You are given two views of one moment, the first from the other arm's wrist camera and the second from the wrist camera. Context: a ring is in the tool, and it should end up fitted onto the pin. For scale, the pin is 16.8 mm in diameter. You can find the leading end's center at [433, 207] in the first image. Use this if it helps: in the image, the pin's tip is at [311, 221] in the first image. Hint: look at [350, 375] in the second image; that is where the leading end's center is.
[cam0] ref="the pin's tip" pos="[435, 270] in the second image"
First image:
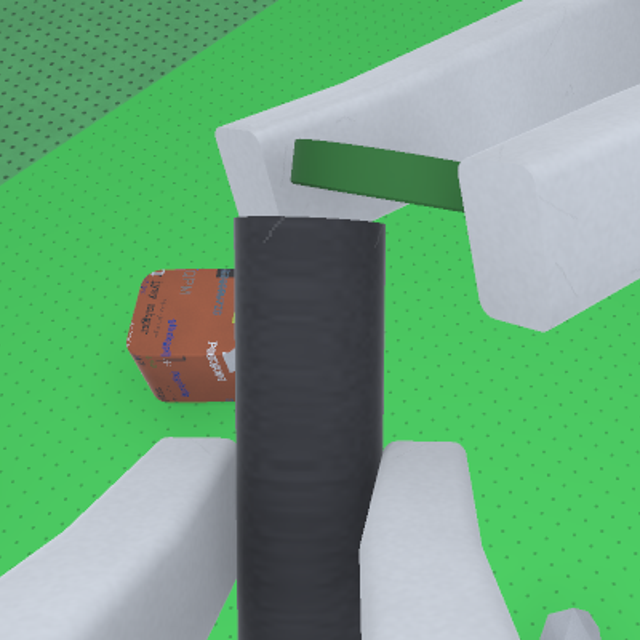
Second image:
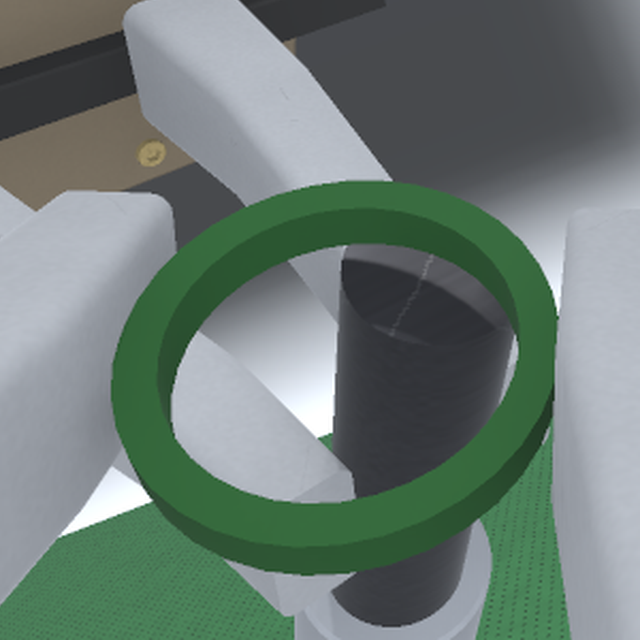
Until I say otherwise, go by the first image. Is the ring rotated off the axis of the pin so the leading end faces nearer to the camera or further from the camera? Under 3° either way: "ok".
further
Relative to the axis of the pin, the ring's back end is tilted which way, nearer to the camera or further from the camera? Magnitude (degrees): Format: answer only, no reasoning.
nearer, 5°
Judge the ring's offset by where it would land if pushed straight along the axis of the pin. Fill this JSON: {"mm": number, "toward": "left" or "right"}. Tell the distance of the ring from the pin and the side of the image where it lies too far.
{"mm": 14.1, "toward": "right"}
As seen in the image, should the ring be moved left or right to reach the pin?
Left
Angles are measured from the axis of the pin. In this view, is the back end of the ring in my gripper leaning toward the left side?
No
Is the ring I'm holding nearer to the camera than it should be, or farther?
It's farther than it should be.
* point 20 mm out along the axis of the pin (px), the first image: [311, 37]
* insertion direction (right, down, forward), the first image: [-0.03, 0.99, 0.13]
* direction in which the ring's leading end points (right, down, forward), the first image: [-0.16, 0.97, 0.19]
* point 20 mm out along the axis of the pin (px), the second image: [456, 115]
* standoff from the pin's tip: 2.6 mm
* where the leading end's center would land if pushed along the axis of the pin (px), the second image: [349, 393]
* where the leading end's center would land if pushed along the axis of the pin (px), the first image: [433, 228]
